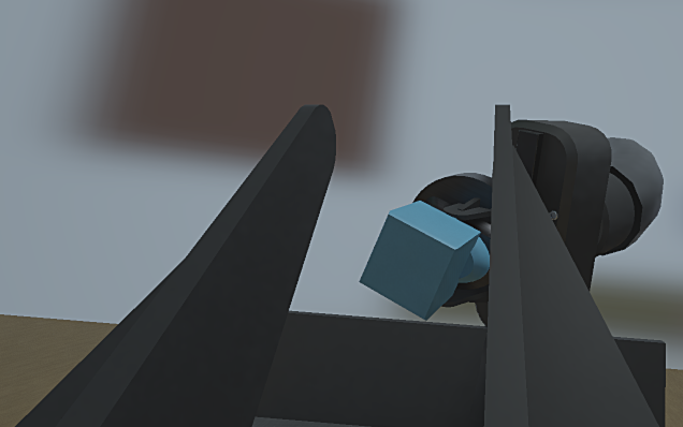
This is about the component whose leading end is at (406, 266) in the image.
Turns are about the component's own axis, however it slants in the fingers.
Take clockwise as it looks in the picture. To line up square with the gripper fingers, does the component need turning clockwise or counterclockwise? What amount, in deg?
15 deg counterclockwise

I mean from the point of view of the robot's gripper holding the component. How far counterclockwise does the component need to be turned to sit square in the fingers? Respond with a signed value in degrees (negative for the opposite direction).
-15
